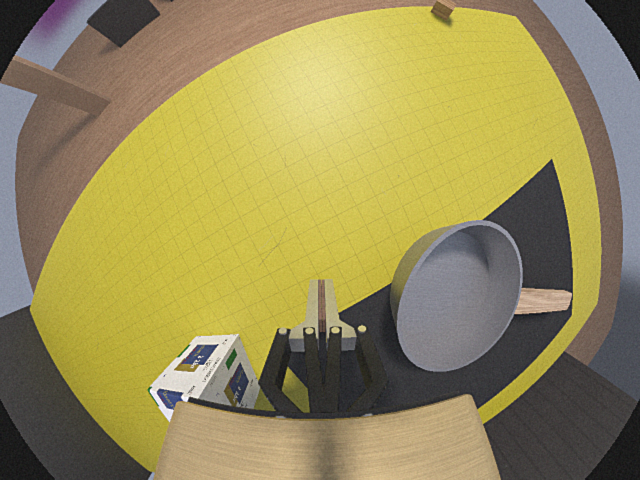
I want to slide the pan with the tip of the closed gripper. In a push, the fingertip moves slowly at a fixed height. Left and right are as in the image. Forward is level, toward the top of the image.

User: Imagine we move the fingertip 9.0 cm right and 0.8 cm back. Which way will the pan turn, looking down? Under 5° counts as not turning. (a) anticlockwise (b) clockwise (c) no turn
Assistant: c

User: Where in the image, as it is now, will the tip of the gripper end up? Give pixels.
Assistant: (428, 291)

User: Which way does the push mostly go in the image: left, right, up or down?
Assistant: right

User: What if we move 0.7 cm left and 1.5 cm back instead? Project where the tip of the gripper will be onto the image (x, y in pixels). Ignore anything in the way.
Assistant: (312, 303)

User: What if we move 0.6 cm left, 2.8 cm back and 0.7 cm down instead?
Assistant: (313, 314)
